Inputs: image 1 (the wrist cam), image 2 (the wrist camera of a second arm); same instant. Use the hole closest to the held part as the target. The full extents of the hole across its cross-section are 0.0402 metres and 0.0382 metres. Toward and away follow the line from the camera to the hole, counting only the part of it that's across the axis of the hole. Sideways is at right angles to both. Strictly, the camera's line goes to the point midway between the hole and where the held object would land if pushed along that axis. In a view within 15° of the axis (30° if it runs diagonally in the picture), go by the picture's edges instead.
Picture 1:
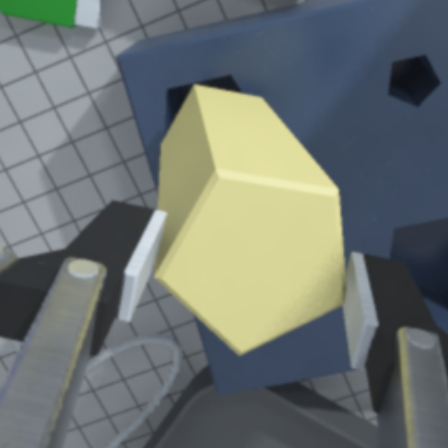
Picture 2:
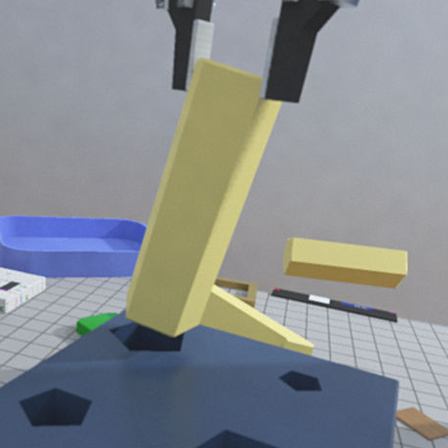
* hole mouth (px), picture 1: (210, 124)
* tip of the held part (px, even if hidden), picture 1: (218, 135)
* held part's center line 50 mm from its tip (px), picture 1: (231, 173)
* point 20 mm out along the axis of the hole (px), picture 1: (203, 140)
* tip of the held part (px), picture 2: (158, 316)
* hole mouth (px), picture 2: (149, 336)
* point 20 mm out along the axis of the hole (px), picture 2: (153, 299)
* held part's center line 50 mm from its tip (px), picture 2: (190, 221)
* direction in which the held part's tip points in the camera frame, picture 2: [-0.29, 0.86, 0.43]
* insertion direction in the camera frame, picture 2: [-0.11, 0.91, 0.40]
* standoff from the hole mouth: 12.5 mm
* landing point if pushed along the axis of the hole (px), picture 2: (155, 339)
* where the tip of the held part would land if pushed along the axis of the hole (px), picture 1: (222, 126)
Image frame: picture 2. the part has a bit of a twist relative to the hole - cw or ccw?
cw
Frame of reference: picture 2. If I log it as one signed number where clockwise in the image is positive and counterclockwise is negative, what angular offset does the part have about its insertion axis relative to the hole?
26°
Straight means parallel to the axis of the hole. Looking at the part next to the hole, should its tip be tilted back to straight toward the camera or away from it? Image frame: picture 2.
Its tip should be tilted back toward the camera.
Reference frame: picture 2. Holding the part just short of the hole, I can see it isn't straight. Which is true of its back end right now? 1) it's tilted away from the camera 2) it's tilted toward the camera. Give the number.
2
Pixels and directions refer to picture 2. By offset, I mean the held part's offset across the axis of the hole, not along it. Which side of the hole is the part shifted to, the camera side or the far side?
The camera side, 3.1 mm.
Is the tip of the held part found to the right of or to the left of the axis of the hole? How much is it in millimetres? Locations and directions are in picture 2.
right, 3.3 mm
